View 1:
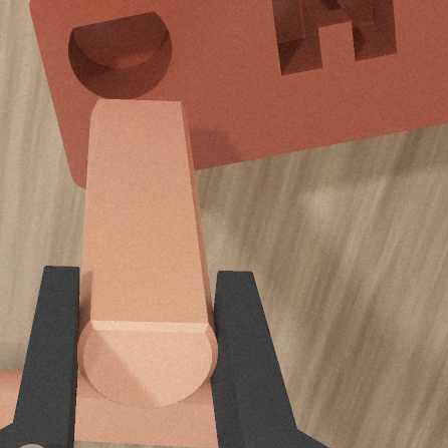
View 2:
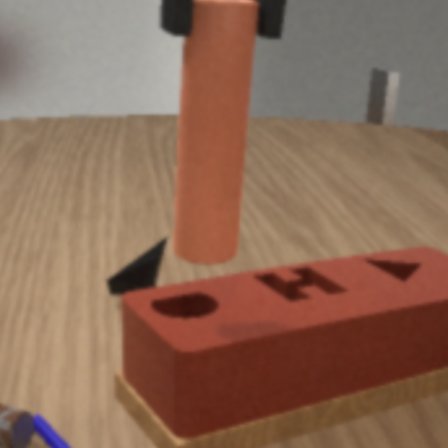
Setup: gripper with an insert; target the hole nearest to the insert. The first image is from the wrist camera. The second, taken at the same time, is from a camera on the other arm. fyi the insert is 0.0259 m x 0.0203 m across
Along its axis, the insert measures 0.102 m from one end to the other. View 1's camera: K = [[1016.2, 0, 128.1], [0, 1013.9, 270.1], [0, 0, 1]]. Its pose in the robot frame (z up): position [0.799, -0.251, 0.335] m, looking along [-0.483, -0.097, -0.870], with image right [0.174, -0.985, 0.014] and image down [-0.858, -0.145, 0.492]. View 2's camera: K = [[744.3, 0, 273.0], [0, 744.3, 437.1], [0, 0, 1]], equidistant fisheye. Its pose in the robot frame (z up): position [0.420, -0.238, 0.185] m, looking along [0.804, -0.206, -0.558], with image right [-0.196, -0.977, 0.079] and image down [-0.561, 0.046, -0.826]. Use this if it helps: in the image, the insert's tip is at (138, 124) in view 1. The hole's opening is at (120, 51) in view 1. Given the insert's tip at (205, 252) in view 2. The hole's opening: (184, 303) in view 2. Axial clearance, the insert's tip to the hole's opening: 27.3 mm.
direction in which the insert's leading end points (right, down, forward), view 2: [-0.09, 0.79, 0.60]
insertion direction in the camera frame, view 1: [-0.01, -0.49, 0.87]
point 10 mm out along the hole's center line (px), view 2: (185, 282)
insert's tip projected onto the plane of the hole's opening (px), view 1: (136, 89)
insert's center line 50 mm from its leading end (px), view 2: (212, 133)
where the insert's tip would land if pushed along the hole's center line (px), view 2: (202, 313)
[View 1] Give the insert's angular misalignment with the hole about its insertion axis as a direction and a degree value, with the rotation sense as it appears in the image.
clockwise 14 deg
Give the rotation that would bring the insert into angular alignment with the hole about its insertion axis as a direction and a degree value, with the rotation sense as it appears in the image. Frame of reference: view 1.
anticlockwise 14 deg
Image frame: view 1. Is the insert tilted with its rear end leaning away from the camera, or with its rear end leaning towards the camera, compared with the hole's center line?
away
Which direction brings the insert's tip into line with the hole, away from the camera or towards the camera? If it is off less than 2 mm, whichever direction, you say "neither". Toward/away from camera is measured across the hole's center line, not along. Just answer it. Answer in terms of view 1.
towards
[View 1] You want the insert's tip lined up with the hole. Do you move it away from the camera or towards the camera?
towards
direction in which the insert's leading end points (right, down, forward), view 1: [-0.01, -0.54, 0.84]
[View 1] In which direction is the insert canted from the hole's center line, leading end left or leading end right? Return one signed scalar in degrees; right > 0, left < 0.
0
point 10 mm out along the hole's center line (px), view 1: (120, 62)
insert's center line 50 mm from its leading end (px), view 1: (142, 217)
